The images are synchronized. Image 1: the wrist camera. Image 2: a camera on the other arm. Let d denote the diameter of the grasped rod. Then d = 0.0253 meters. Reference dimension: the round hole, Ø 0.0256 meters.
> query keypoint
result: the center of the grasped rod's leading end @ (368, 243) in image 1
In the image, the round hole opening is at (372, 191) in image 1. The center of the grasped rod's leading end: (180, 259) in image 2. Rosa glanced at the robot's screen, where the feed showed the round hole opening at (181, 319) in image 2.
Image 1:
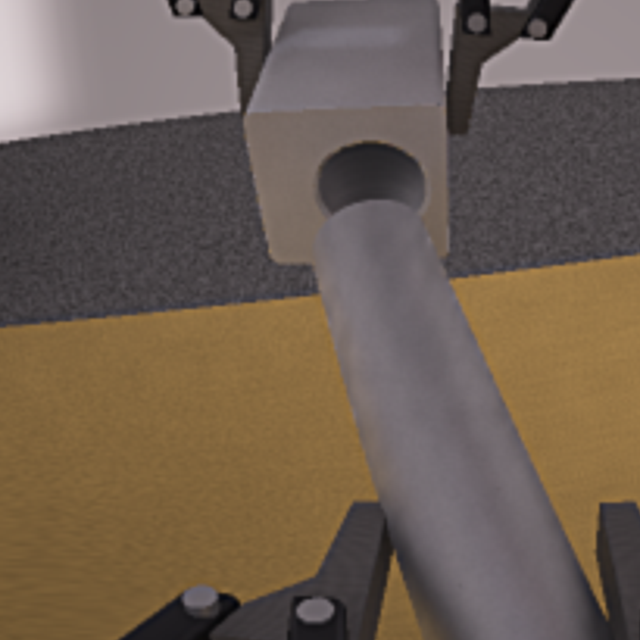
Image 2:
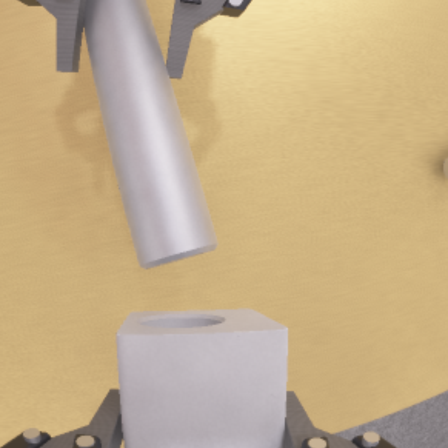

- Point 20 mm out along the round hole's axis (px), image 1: (368, 246)
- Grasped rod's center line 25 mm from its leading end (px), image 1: (397, 326)
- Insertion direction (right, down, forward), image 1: [-0.08, -0.62, 0.78]
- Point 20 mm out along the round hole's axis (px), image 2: (180, 255)
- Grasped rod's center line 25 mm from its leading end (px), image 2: (158, 183)
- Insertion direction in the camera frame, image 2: [0.01, 1.00, -0.02]
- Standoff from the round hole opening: 1.88 cm
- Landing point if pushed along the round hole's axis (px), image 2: (181, 319)
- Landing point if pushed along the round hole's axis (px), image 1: (372, 191)
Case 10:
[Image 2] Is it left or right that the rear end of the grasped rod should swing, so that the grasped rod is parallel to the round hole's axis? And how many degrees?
15° right
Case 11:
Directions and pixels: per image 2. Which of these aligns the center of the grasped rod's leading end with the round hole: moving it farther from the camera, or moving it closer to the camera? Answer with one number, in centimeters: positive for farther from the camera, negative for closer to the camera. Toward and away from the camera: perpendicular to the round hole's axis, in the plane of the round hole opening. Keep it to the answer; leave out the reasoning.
0.00
